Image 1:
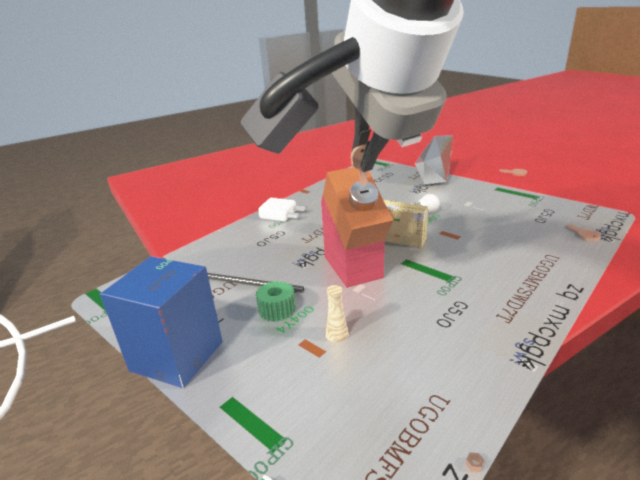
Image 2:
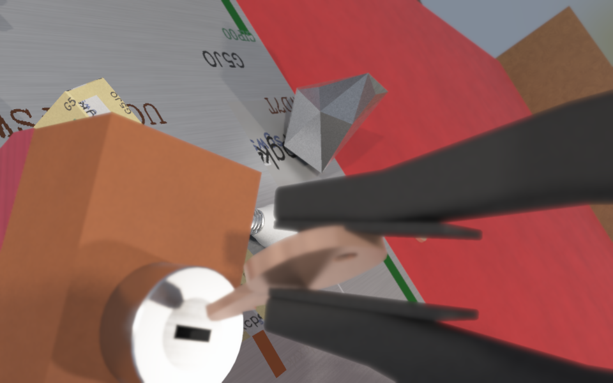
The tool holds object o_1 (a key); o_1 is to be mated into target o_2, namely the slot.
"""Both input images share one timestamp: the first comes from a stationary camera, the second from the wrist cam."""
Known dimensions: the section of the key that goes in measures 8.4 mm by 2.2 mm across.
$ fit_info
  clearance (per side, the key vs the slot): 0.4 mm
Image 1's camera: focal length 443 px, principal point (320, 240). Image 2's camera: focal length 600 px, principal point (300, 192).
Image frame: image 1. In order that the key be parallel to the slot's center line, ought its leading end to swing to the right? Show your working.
Leading end at (364, 184)
30 mm back along its center line: (362, 155)
If it were straight, that would be at (371, 162)
The difference has a component of 11.2 px to the left
At about 1.15 px/mm, that's 11.2 / 1.15 = 9.7 mm
Its tail end leans asin(9.7 / 30) = 19° that way, so its leading end points to the right
=> No

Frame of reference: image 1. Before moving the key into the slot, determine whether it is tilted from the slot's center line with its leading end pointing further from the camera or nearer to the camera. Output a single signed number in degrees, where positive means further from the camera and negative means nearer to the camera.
-16

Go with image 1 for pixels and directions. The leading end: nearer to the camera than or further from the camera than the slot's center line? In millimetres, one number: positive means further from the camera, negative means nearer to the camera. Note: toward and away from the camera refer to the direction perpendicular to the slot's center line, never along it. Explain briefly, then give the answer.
Image 1: leading end at (364, 184), slot at (364, 191)
Image 2: leading end at (215, 316), slot at (193, 333)
Let g be the gap along the axis, d the offset away from image 1's camera, and s the offset to the right in image 1
s ≈ -2.1 mm
In image 1 it looks 6.0 mm out along the axis: 0.64 g + 0.77 d = 6.0
In image 2 it looks -4.2 mm across the axis (down is positive): -0.86 d + 0.52 s = -4.2
Solving: g = 5.0 mm, d = 3.6 mm
=> 3.6

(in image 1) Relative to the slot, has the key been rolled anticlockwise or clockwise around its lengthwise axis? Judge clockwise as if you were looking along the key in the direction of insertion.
Anticlockwise
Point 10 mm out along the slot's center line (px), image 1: (366, 184)
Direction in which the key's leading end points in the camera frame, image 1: [0.13, 0.78, 0.61]
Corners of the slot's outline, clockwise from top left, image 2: (176, 323), (212, 329), (209, 343), (172, 339)
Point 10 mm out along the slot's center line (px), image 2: (226, 341)
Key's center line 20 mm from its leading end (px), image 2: (281, 280)
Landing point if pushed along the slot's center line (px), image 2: (199, 312)
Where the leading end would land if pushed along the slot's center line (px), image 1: (363, 188)

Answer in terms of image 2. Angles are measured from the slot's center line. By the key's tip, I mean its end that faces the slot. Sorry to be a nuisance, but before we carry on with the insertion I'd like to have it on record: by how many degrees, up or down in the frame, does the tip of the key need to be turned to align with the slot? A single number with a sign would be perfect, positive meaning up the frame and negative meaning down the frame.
+23°

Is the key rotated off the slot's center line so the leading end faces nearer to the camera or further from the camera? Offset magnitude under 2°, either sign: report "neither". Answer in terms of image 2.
Further
